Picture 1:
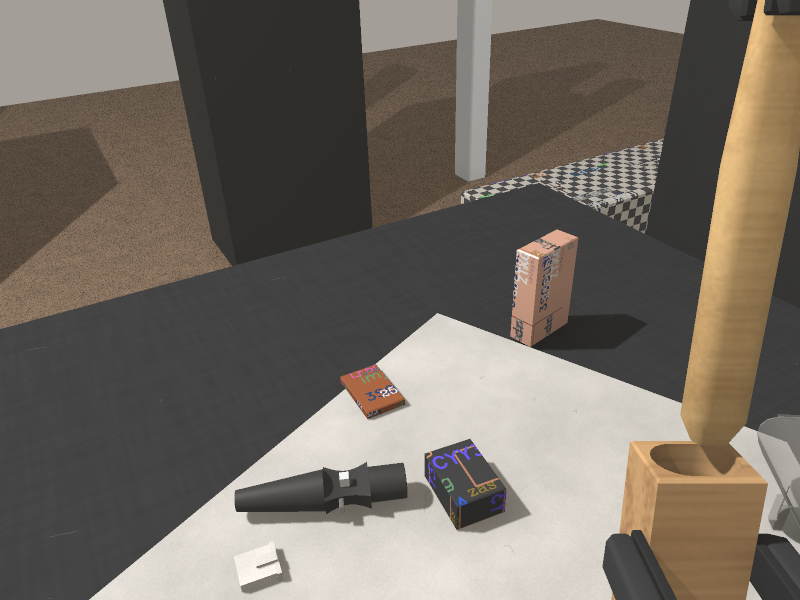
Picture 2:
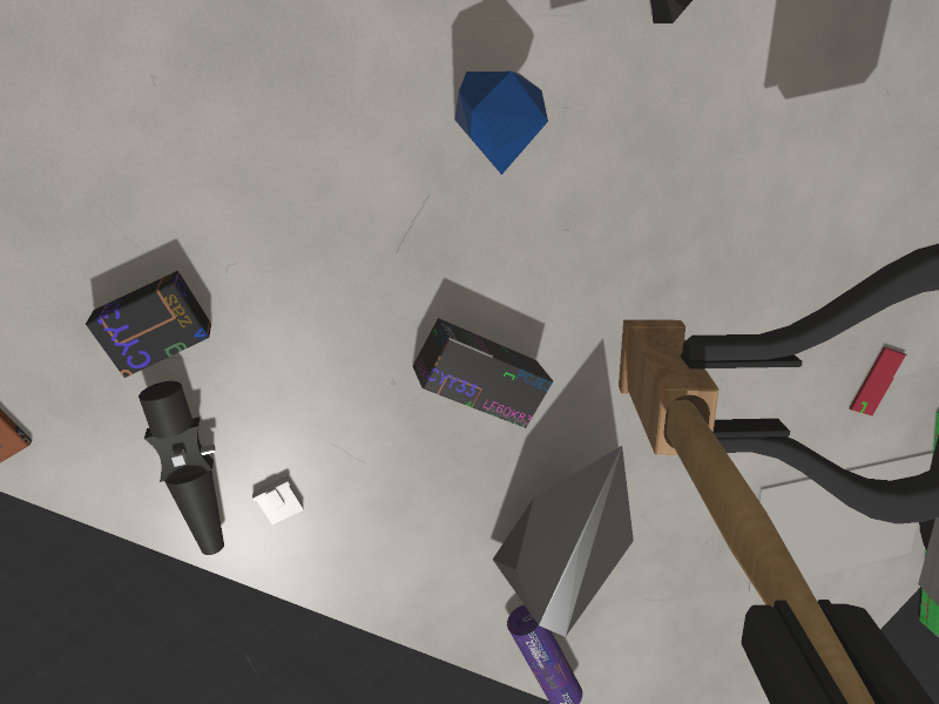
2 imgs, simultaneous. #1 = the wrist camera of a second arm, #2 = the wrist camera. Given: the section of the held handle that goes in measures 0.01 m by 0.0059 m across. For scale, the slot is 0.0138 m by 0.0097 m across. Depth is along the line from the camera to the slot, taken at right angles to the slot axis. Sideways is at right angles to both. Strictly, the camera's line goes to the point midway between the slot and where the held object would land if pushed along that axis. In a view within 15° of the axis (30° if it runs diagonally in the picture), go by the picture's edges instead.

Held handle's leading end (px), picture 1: (709,439)
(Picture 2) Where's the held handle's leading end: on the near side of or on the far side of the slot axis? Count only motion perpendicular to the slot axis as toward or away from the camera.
Near side
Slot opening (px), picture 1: (695,459)
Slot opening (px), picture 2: (686,423)
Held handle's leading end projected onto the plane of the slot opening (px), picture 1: (707,449)
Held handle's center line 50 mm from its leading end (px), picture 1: (766,120)
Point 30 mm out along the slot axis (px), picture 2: (726,497)
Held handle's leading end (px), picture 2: (676,413)
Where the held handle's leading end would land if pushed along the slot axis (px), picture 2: (674,409)
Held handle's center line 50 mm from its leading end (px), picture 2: (762,555)
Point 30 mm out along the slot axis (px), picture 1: (722,276)
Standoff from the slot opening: 2 mm
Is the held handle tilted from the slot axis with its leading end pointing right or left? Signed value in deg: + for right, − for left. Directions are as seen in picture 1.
-1.0
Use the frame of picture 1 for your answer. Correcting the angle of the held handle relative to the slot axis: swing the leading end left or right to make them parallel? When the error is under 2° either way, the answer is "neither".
neither
